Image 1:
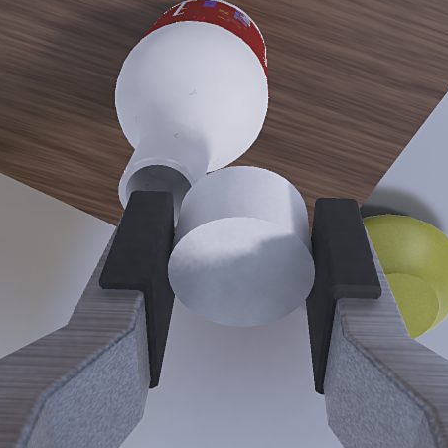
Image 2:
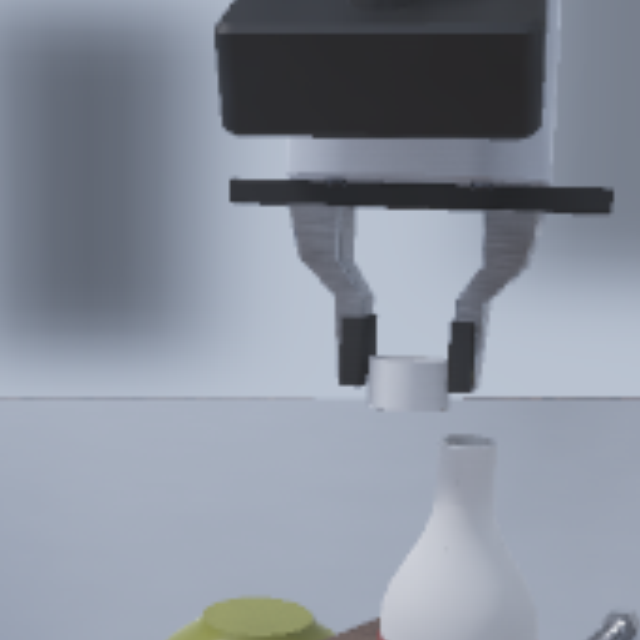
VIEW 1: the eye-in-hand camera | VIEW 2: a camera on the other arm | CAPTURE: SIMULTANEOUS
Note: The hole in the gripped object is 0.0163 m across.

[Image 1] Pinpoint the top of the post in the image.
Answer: (159, 194)

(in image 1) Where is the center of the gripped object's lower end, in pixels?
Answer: (243, 218)

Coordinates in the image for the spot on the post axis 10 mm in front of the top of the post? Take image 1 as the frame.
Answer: (147, 228)

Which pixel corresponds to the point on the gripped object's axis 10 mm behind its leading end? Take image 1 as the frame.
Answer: (241, 263)

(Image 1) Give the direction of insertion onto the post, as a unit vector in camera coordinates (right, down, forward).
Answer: [0.01, -0.36, 0.93]

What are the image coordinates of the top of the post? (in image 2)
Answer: (467, 440)

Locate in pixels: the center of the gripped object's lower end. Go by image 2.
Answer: (408, 407)

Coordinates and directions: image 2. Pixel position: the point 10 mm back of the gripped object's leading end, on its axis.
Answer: (409, 367)

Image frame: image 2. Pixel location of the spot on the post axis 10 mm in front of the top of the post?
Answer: (469, 401)

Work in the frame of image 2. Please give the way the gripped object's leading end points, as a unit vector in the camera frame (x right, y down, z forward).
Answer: [-0.04, 0.99, 0.09]

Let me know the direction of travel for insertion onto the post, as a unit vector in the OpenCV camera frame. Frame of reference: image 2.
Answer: [-0.02, 0.98, 0.18]

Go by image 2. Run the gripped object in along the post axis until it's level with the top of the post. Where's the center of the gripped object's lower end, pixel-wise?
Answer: (406, 436)

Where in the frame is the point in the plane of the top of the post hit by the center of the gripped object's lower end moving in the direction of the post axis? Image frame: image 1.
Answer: (244, 193)

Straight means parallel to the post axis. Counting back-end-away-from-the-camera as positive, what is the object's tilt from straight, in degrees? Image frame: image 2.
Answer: 5 degrees

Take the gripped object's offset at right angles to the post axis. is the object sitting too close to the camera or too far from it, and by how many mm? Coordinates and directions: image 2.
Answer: too far from the camera, 0.7 mm

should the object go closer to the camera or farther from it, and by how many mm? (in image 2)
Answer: closer to the camera, 0.7 mm

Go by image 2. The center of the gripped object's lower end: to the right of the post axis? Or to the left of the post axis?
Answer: Left

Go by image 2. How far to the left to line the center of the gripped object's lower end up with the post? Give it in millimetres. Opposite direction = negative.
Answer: -15.0

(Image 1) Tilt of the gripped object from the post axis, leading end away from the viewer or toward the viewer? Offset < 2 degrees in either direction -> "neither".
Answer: Toward

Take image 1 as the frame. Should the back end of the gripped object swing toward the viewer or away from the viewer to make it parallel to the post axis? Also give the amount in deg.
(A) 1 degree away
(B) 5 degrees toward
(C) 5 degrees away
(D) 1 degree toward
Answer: B
